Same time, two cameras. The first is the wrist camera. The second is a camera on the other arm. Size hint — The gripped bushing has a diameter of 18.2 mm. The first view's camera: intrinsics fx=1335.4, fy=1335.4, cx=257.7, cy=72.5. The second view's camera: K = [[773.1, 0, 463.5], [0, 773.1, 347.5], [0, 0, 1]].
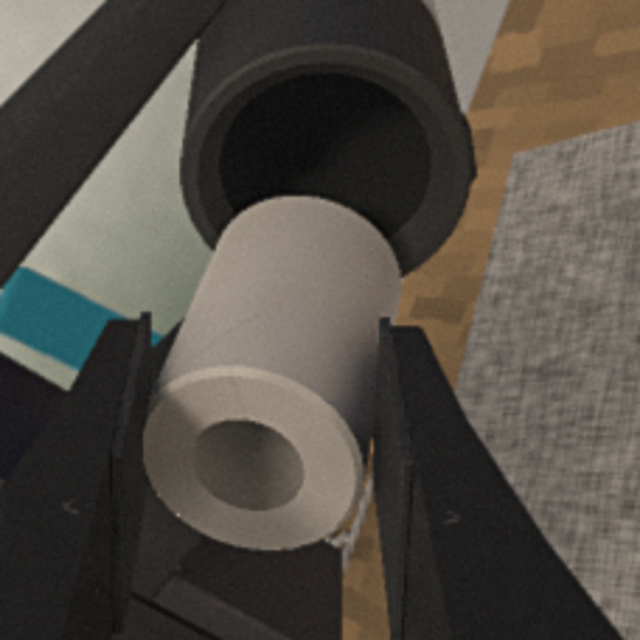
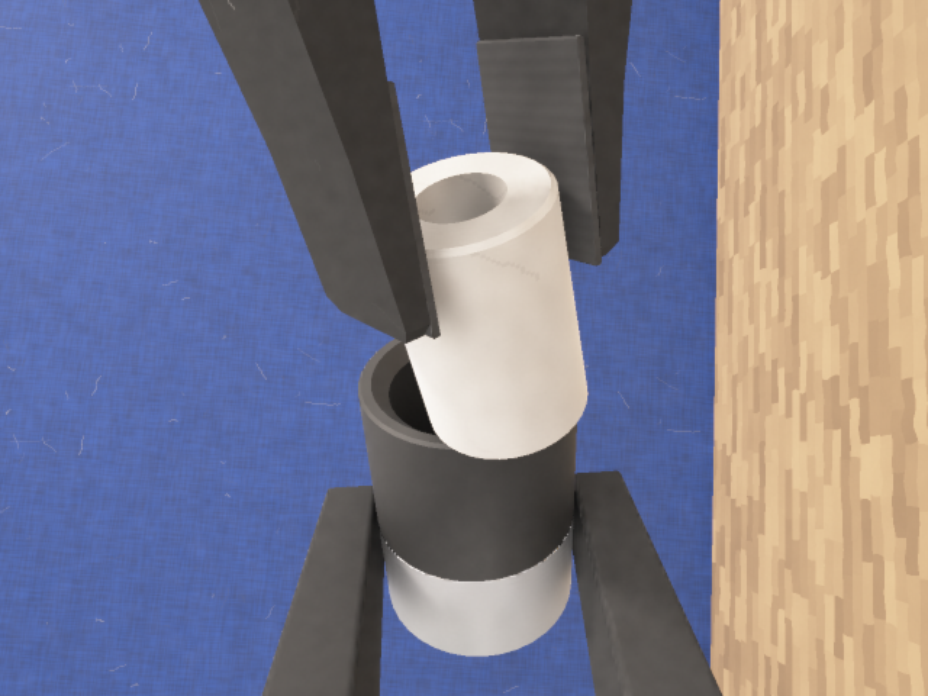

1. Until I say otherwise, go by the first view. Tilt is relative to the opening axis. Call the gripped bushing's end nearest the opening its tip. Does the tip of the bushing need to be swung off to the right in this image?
No.
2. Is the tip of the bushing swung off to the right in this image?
Yes.
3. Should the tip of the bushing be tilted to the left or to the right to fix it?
The tip should be tilted to the left.
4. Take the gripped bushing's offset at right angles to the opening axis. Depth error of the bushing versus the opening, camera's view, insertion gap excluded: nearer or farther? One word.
farther
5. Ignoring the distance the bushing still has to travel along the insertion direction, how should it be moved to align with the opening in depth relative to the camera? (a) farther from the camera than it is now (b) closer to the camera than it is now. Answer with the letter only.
b
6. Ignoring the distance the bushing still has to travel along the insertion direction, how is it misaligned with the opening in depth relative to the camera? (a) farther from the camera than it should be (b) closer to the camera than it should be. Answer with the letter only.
a
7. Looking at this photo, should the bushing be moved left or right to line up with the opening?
It should be moved right.
